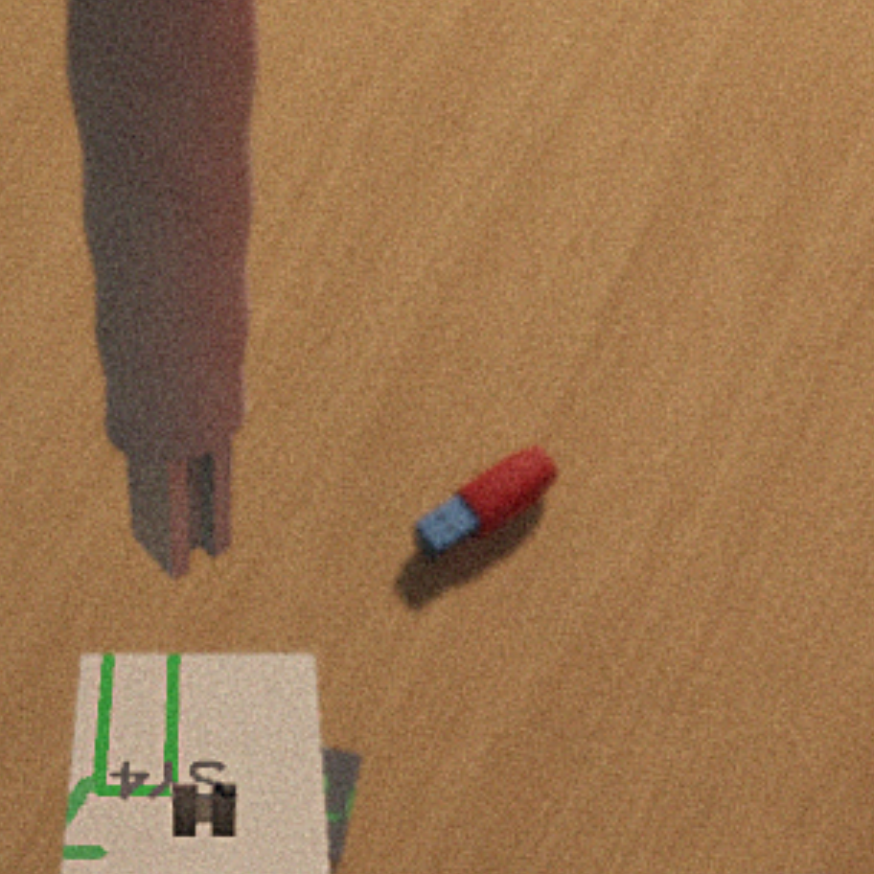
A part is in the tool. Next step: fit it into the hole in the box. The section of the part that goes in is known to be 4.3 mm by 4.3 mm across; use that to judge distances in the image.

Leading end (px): (181, 545)
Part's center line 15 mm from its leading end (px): (173, 317)
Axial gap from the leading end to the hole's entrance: 23 mm
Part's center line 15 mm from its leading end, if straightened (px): (173, 298)
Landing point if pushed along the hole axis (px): (189, 783)
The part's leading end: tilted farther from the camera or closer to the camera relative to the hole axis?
Farther
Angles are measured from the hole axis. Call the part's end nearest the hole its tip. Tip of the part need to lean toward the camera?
Yes
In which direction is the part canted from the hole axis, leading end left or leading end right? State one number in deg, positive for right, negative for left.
0
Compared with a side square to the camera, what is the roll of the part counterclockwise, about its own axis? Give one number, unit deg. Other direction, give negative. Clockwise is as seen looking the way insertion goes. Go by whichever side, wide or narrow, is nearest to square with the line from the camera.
+34
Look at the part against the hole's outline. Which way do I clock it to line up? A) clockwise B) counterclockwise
A
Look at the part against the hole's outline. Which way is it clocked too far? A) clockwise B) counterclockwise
B
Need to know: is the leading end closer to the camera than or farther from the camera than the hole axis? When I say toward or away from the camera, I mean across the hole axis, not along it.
Farther
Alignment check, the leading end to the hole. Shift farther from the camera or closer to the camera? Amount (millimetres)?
3 mm closer
